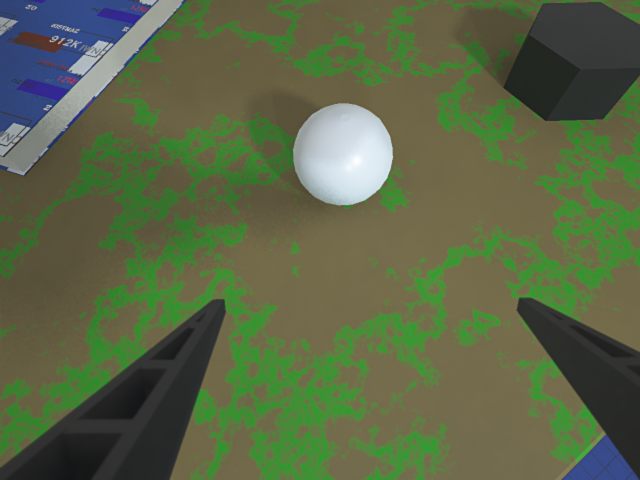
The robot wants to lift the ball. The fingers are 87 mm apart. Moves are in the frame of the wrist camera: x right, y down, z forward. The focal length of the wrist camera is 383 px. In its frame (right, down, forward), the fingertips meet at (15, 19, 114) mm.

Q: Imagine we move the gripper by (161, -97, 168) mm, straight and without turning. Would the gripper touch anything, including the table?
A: Yes.

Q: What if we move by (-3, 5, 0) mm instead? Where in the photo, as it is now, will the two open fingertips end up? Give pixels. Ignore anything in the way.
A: (216, 320) and (508, 319)

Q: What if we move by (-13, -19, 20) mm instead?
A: (203, 241) and (451, 240)

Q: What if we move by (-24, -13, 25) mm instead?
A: (174, 258) and (415, 257)

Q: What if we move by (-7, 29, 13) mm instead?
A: (213, 386) and (476, 384)

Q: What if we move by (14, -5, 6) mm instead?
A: (274, 286) and (551, 285)

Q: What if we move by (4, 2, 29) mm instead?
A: (254, 298) and (488, 296)

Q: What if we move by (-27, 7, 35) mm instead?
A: (179, 307) and (402, 306)

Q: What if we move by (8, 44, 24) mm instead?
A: (264, 416) and (506, 414)
